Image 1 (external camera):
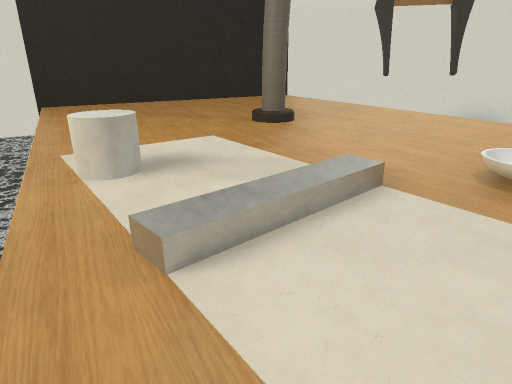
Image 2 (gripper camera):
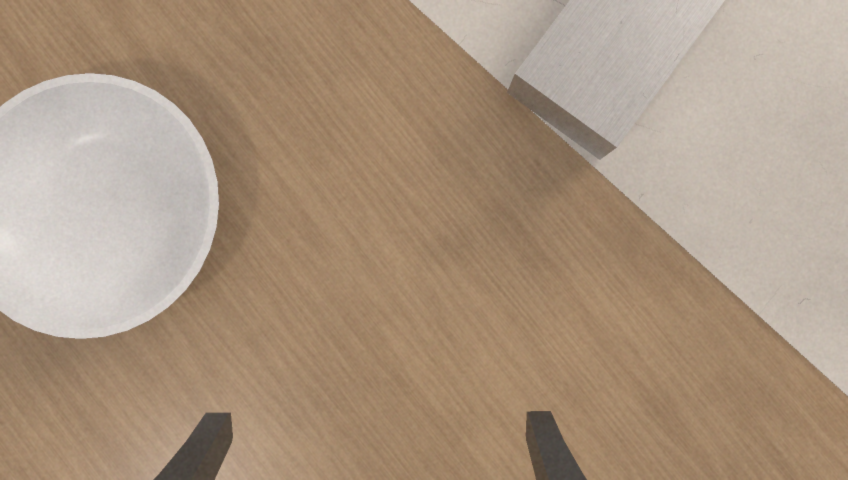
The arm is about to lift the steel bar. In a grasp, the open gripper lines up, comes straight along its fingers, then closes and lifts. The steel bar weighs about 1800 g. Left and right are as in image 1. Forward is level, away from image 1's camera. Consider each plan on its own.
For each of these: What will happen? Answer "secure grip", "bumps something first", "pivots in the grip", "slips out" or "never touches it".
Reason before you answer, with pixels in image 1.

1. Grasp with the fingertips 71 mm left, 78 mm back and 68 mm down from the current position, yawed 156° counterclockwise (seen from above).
Open fingertips: (339, 146) and (406, 154)
Their height above the table: 31 mm
Way in: clear.
Between the pads: nothing. They close 7 mm short of it.
Answer: never touches it

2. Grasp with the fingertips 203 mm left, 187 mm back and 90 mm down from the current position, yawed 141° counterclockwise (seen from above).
Open fingertips: (205, 203) and (259, 231)
Their height above the table: 8 mm
Way in: clear.
The fingers overlap it by 17 mm from their tips.
Width at the pads: 43 mm
Once gripped, the pads press on it head-on.
Weight: about 1800 g
Center of mass: (282, 197)
That's more twist than the pads can resist.
Answer: pivots in the grip
